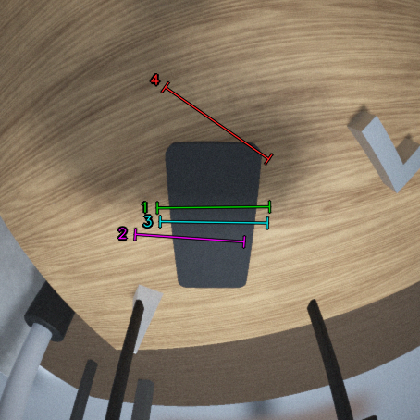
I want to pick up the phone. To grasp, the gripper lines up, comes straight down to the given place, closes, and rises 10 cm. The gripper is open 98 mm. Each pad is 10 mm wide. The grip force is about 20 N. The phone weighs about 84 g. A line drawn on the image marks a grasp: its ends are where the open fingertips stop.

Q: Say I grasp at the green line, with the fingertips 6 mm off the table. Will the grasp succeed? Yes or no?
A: Yes
